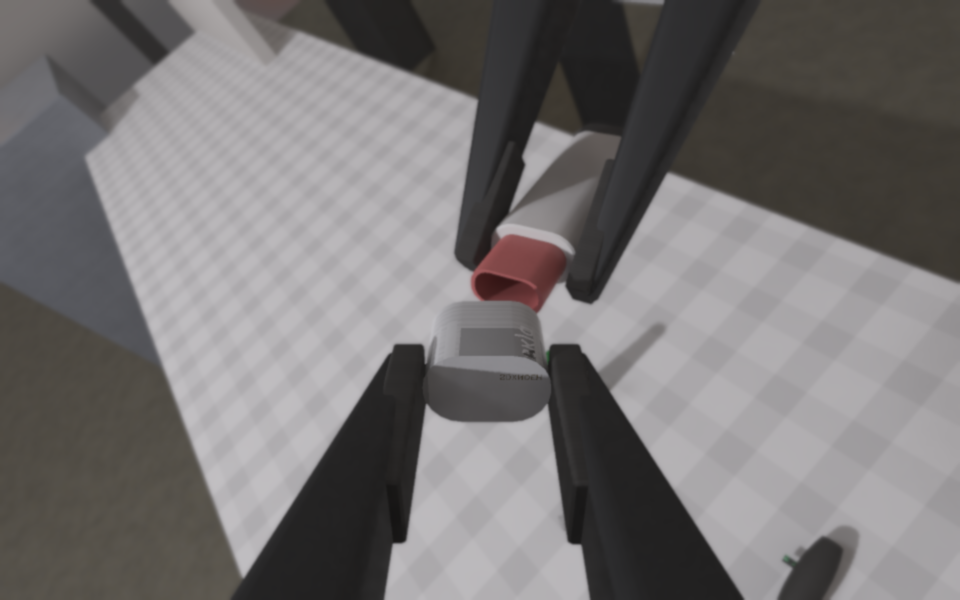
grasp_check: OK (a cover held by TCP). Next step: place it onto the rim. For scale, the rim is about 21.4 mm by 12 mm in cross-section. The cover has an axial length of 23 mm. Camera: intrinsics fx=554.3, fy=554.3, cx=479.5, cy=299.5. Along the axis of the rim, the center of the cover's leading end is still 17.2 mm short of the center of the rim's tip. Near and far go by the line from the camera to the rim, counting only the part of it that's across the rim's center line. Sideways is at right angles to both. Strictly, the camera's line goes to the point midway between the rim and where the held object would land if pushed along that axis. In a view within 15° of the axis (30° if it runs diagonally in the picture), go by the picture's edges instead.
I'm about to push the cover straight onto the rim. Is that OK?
No. Tilt the cover's rear end 18 degrees left and 20 degrees away from the camera, pivoting on its leading end. Move the cover 1.7 mm left and 2.0 mm away from the camera. Then slide it straight on.
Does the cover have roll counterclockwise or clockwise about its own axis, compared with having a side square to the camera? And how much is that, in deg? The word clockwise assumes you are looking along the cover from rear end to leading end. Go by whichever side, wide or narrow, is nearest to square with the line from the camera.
0 degrees
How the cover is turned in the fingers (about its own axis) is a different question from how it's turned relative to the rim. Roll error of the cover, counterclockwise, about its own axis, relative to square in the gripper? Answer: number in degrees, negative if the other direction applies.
0
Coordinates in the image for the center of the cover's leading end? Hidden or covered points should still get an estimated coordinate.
(486,331)
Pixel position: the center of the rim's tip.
(505,292)
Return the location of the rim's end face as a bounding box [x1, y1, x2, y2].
[470, 269, 542, 315]
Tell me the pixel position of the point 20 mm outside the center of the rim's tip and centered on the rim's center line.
(473,338)
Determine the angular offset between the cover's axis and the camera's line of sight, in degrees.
33
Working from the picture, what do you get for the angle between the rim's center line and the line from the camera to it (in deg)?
44
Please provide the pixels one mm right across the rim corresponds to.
3.7
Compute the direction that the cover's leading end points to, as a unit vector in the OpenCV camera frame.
[0.01, -0.49, 0.87]
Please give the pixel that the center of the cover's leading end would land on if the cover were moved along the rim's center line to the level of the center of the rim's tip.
(514,291)
